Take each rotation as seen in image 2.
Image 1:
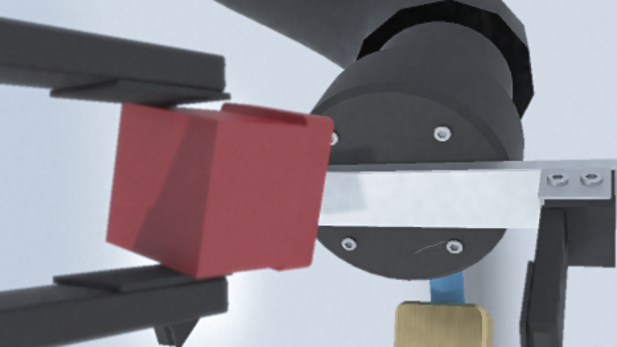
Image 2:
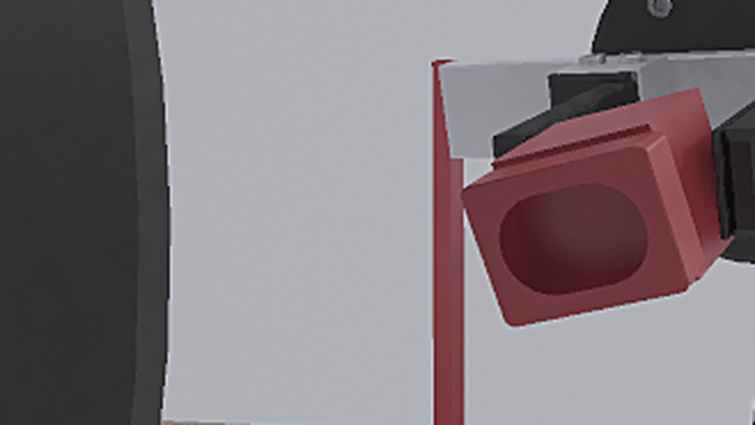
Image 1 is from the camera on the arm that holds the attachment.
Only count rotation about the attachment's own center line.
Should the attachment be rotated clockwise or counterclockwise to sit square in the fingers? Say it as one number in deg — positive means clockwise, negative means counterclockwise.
12
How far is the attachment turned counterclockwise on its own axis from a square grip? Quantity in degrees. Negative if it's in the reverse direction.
12
